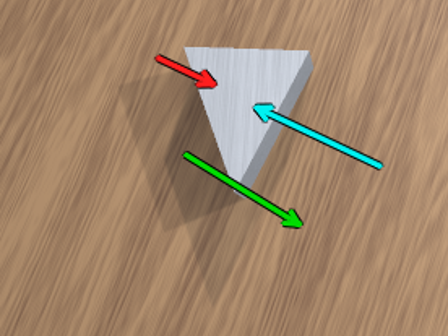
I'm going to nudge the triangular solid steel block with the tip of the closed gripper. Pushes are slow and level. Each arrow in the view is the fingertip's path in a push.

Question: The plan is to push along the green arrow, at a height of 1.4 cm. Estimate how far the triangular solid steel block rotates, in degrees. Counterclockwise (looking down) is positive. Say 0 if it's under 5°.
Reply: 25
